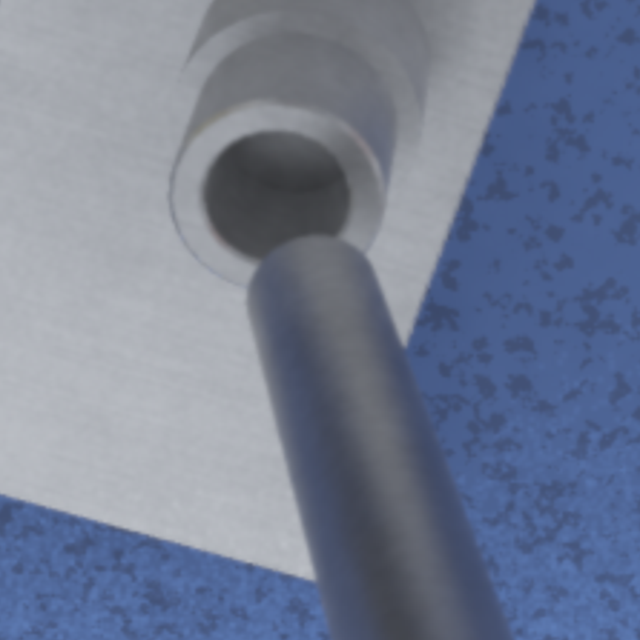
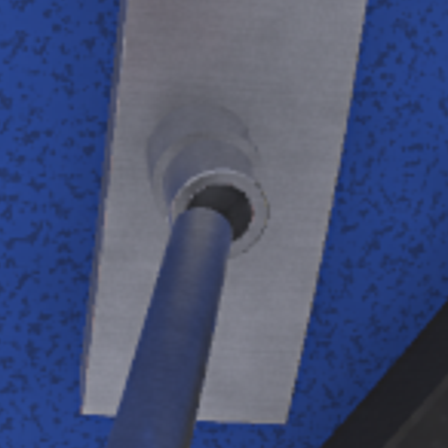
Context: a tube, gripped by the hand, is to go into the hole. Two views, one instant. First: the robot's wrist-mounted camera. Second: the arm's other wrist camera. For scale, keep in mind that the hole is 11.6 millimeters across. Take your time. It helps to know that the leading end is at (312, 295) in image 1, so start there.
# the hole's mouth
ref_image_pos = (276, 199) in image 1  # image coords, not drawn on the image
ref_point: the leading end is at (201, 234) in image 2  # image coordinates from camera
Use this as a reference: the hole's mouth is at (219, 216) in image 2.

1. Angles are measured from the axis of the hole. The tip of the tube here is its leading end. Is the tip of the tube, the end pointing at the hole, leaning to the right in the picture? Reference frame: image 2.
Yes
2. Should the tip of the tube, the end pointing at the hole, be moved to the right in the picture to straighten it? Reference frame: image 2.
No
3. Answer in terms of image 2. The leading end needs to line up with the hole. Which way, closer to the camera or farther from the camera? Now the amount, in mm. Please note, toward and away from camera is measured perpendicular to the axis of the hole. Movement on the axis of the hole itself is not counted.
farther, 3.0 mm
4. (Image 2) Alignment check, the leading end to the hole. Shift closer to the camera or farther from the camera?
farther
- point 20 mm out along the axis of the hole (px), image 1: (244, 323)
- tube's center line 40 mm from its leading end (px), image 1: (405, 588)
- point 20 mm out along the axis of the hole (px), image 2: (236, 270)
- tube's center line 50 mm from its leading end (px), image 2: (152, 433)
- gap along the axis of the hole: 10.7 mm
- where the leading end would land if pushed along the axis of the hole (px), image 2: (194, 207)
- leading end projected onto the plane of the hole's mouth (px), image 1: (326, 231)
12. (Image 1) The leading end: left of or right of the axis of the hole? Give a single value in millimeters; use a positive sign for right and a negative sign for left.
4.4
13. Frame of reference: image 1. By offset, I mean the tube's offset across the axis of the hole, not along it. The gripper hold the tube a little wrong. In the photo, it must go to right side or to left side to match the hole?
Left side
